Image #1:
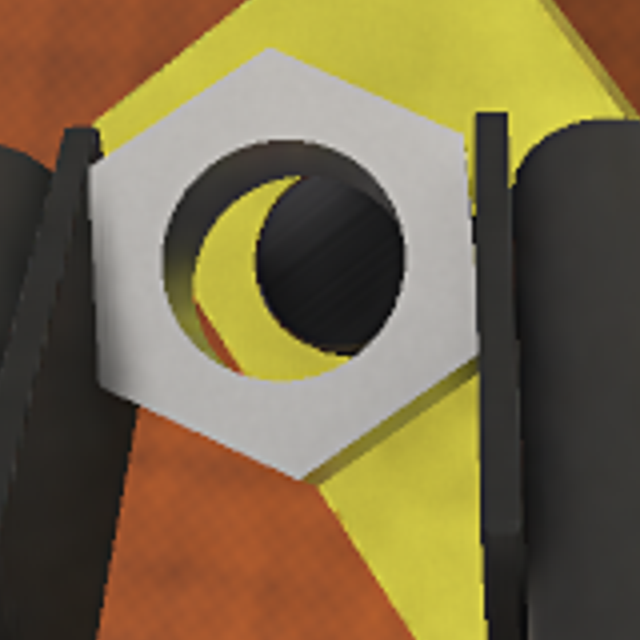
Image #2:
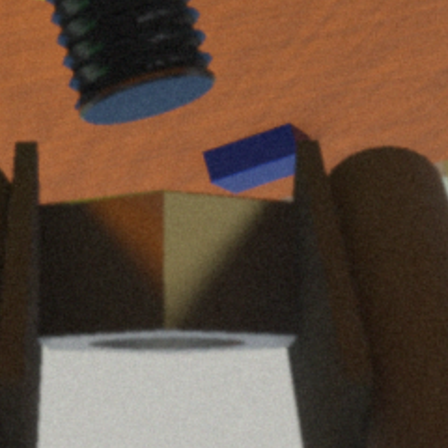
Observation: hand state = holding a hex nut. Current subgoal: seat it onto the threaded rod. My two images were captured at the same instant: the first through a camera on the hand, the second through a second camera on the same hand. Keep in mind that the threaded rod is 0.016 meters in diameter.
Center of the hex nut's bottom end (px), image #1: [305, 285]
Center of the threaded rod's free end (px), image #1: [340, 256]
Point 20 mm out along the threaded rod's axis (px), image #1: [246, 227]
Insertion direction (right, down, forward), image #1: [0.25, 0.15, 0.96]
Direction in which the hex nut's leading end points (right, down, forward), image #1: [0.00, 0.19, 0.98]
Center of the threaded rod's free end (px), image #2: [148, 101]
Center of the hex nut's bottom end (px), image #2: [166, 213]
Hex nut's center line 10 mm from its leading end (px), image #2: [167, 309]
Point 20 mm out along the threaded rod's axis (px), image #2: [198, 278]
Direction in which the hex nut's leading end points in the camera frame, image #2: [-0.01, -0.99, 0.13]
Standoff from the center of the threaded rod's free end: 13.0 mm
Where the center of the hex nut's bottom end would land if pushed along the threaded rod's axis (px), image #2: [133, 96]
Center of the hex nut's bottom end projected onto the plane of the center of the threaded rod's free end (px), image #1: [362, 299]
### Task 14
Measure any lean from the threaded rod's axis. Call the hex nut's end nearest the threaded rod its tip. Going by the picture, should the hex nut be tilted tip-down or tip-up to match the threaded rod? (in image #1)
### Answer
tip-up
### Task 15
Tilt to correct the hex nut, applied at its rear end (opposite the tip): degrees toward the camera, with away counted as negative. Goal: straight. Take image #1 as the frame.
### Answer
-13°
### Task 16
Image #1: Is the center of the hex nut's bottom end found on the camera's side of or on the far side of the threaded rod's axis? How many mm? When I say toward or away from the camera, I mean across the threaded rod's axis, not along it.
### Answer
2.8 mm to the camera's side
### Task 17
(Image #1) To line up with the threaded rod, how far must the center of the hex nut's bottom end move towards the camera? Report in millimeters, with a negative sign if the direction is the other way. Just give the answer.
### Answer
-2.8
